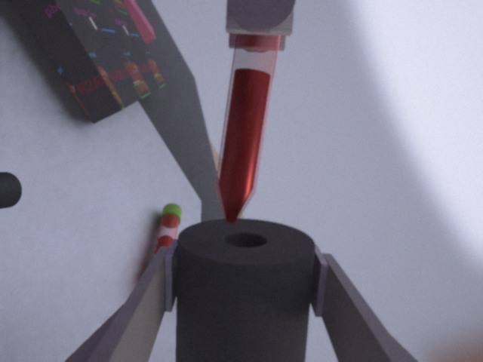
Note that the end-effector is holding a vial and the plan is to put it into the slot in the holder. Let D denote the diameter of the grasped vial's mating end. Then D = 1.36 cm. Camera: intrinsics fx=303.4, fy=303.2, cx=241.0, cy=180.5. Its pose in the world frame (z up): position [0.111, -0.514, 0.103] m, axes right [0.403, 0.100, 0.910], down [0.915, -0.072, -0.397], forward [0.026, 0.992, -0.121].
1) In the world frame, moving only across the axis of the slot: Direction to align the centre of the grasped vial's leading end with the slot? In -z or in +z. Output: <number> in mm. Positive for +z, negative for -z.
4.7
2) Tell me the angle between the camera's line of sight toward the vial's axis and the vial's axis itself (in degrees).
75°
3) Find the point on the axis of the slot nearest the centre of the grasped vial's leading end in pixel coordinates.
(245,225)
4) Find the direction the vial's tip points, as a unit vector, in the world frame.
[0.84, 0.03, -0.54]
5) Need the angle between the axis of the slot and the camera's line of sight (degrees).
71°
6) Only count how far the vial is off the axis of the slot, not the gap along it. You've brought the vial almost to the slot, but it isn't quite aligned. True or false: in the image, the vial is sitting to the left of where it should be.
True
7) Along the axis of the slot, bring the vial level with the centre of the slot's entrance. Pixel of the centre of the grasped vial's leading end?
(229,237)
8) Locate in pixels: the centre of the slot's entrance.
(245,239)
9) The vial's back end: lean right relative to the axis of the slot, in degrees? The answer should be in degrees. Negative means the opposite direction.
6
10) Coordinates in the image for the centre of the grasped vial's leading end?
(230,223)
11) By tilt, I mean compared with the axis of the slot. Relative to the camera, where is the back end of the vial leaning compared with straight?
Away from the camera
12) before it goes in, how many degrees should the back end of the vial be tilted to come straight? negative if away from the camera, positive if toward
+2°
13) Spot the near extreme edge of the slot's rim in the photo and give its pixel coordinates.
(245,246)
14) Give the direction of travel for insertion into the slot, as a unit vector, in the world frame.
[0.89, 0.07, -0.45]
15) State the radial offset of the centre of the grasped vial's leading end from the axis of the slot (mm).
5.3 mm
